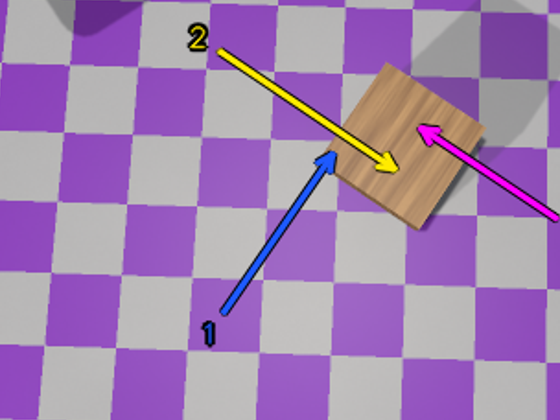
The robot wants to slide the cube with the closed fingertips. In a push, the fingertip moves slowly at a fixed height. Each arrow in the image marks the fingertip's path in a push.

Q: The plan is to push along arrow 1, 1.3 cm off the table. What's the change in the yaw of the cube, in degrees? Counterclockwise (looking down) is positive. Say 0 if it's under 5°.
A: -24
